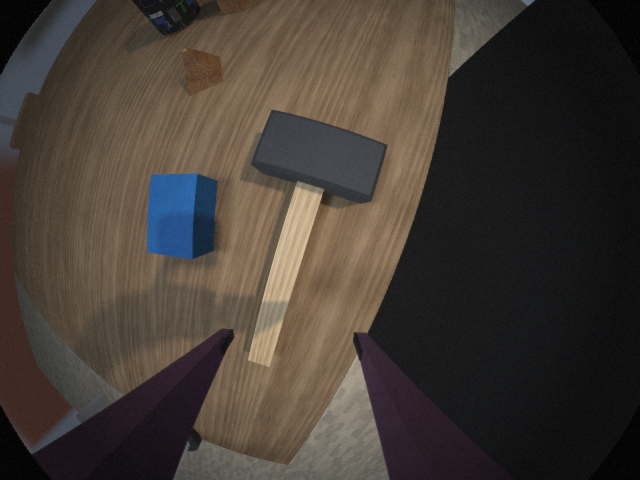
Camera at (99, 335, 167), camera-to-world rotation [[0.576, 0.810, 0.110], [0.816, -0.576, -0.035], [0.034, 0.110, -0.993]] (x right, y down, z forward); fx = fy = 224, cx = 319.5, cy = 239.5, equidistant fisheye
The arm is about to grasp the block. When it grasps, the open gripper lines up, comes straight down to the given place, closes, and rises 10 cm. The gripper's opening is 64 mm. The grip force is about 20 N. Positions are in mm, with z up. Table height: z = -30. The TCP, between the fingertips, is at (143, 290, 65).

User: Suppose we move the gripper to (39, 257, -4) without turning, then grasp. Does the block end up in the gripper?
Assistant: No

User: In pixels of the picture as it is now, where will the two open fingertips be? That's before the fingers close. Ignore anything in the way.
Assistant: (166, 214) and (230, 212)
